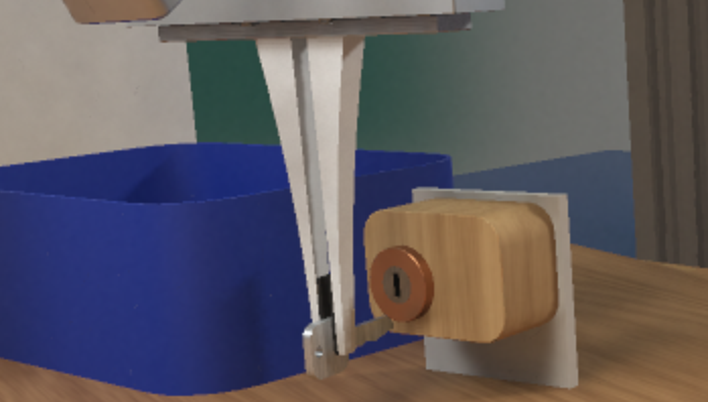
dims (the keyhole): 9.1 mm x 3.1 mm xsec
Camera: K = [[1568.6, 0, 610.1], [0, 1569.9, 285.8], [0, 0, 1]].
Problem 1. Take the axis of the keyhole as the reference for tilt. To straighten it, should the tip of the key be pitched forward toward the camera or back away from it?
The tip should be pitched forward toward the camera.

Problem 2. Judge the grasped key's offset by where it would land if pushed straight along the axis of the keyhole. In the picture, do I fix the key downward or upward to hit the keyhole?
Fix it upward in the picture.

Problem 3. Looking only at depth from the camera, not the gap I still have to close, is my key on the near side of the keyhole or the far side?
It's on the far side.

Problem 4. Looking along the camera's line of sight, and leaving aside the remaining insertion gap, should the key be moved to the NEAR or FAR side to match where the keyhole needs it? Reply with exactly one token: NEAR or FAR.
NEAR

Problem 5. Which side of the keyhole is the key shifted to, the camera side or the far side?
The far side, 4.0 mm.
